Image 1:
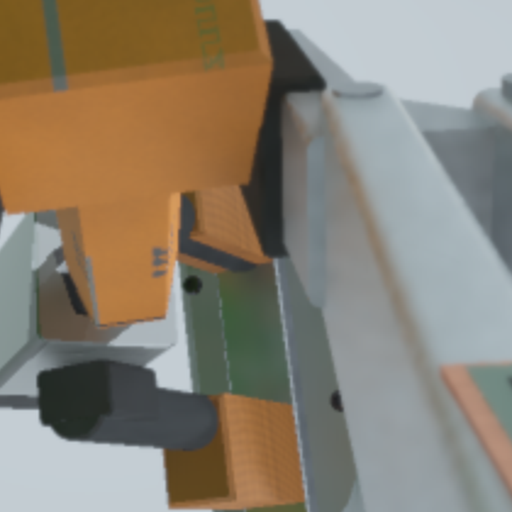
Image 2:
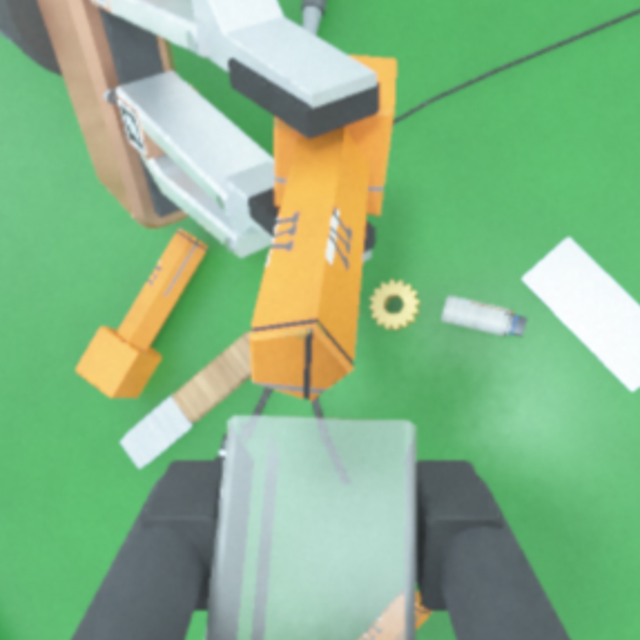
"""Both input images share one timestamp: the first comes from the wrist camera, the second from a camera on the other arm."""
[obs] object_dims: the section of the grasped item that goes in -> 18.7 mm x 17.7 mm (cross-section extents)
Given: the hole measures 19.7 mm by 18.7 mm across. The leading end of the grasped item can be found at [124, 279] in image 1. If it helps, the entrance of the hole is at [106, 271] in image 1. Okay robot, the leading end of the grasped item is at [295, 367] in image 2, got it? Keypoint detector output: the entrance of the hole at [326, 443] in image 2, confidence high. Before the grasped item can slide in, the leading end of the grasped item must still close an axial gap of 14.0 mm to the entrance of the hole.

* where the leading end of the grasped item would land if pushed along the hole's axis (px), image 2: [290, 445]
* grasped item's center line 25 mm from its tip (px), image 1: [121, 226]
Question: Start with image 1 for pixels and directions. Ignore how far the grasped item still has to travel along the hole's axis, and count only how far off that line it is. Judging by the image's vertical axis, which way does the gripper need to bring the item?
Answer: Up
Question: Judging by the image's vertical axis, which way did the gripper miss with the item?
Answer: Down
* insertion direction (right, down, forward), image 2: [-0.06, 0.94, -0.35]
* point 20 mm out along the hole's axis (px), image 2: [332, 332]
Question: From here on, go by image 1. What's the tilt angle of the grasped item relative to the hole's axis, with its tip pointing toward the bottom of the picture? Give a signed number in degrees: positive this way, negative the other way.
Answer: 0
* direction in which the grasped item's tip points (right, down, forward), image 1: [0.05, 0.38, 0.92]
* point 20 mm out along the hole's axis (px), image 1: [143, 234]
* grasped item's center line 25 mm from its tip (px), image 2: [311, 275]
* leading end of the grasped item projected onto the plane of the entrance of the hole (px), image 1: [98, 303]
